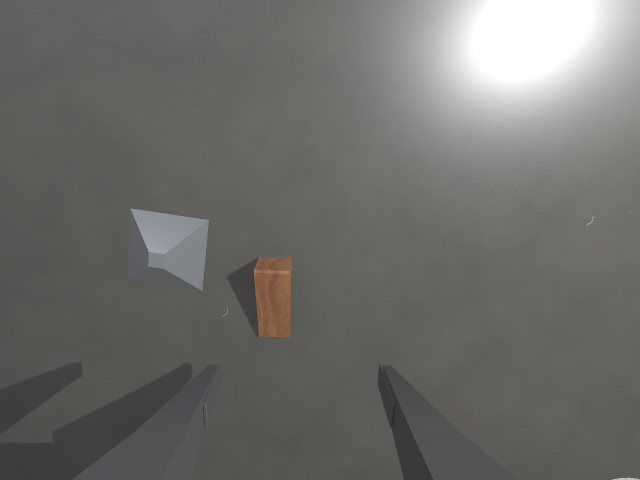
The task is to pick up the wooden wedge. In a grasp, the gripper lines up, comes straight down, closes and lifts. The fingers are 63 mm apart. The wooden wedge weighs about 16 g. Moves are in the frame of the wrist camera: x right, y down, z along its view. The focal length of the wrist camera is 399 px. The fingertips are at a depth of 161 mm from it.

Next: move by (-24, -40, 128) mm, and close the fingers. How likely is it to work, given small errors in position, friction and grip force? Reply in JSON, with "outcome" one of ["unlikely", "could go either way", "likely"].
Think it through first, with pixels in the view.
Open fingertips: (232, 258) and (319, 259)
Their height above the table: 9 mm
Way in: clear.
The fingers overlap it by 21 mm from their tips.
Width at the pads: 23 mm
Once gripped, the pads press on it head-on.
Weight: about 16 g
Center of mass: (274, 291), 23 mm horizontally from the middle of where it's gripped
The pads can hold that.
Answer: {"outcome": "likely"}
